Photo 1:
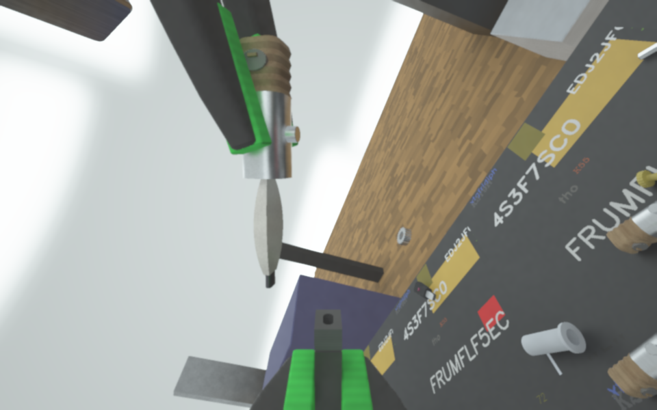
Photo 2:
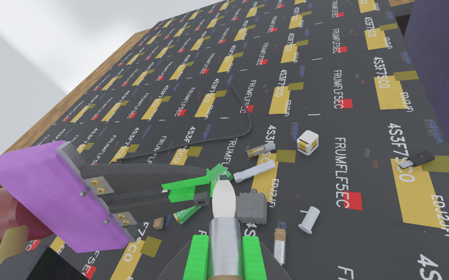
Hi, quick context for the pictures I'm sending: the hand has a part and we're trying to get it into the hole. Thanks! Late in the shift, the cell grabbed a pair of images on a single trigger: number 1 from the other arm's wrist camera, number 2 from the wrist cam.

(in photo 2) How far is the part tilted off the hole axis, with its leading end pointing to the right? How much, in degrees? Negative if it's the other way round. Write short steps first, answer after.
Leading end at x=223, y=175
50 mm back along its center line: x=225, y=254
If it were straight, that would be at x=224, y=253
The difference has a component of 0.3 px to the right
At about 2.36 px/mm, that's 0.3 / 2.36 = 0.1 mm
Its tail end leans asin(0.1 / 50) = 0° that way
Answer: 0

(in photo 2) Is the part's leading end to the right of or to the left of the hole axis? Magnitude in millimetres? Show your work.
Leading end at x=223, y=175, hole at x=201, y=202
Gap along the axis ≈ 0.2 mm
Pushed straight in, it lands at x=223, y=175
Its miss has a component of 20.5 px to the right
Scale that way ≈ 1.5 px/mm
Offset = 20.5 / 1.5 = 13.7 mm
Answer: right, 13.7 mm

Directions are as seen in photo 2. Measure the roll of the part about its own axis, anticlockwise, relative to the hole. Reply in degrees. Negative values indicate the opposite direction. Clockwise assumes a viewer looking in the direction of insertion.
-15

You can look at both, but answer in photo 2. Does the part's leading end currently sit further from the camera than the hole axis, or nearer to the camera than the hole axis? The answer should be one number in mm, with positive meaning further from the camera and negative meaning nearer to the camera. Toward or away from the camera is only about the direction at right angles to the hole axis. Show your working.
Photo 2: leading end at x=223, y=175, hole at x=201, y=202
Photo 1: leading end at x=270, y=285, hole at x=328, y=318
Let g be the gap along the axis, d the offset away from photo 2's camera, and s the offset to the right in photo 2
s ≈ 13.7 mm
In photo 2 it looks -17.2 mm out along the axis: 0.74 g + 0.67 d - 0.04 s = -17.2
In photo 1 it looks -19.5 mm across the axis (right is positive): 0.95 d + 0.31 s = -19.5
Solving: g = 0.1 mm, d = -25.0 mm
Answer: -25.0

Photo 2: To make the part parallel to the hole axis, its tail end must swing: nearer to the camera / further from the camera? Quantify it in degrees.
nearer, 1 deg
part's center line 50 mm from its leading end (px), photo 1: x=267, y=134
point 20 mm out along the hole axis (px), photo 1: x=328, y=247
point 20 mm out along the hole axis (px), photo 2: x=198, y=227
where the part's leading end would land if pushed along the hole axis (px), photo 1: x=270, y=286
